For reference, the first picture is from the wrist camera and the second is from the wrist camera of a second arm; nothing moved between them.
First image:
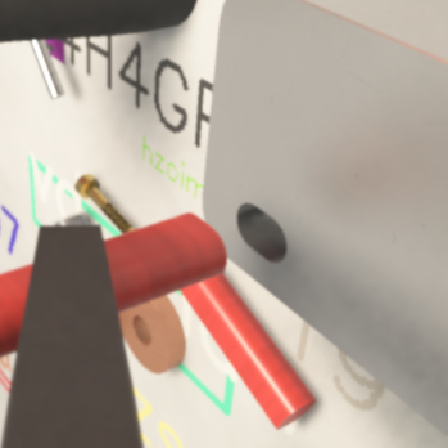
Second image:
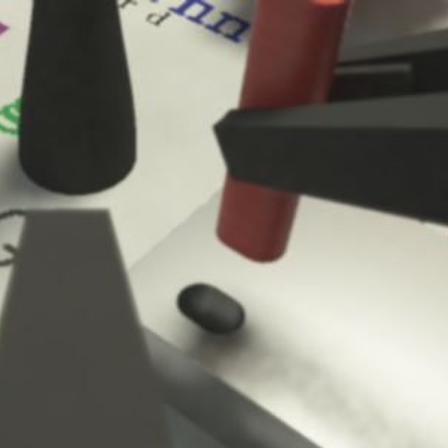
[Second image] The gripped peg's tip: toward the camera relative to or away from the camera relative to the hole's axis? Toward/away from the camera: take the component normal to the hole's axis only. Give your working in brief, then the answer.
The second image: tip at (251, 238), hole at (210, 308)
The first image: tip at (202, 243), hole at (260, 232)
Let g be the gap along the axis, d the offset away from the second image's camera, and s the offset to the right in the second image
s ≈ 5.3 mm
In the second image it looks 14.0 mm out along the axis: 0.62 g + 0.78 d - 0.02 s = 14.0
In the first image it looks 10.6 mm out along the axis: 0.81 g - 0.17 d - 0.57 s = 10.6
Solving: g = 17.7 mm, d = 4.0 mm
=> away
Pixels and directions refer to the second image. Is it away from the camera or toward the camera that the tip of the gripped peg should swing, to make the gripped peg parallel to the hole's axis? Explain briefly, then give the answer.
If it were straight, the gripped peg would be seen about 43° from end-on
It's seen about 46° from end-on
Its back end leans 46 - 43 = 3° away from the camera, so its tip points toward the camera
=> away
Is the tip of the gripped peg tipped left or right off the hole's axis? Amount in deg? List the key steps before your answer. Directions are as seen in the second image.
Tip at (251, 238)
30 mm back along its center line: (279, 109)
If it were straight, that would be at (274, 114)
The difference has a component of 4.2 px right
At about 6.23 px/mm, that's 4.2 / 6.23 = 0.7 mm
Its back end leans asin(0.7 / 30) = 1° that way, so its tip points left
=> left, 1°
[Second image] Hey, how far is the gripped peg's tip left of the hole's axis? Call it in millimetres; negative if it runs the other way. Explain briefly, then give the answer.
Tip at (251, 238), hole at (210, 308)
Gap along the axis ≈ 17.6 mm
Pushed straight in, it lands at (239, 297)
Its miss has a component of 26.8 px right
Scale that way ≈ 5.03 px/mm
Offset = 26.8 / 5.03 = 5.3 mm
=> -5.3
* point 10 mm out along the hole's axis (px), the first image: (221, 248)
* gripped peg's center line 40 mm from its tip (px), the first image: (8, 312)
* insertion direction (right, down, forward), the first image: [0.86, -0.31, 0.41]
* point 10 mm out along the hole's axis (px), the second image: (215, 276)
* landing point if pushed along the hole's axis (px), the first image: (274, 214)
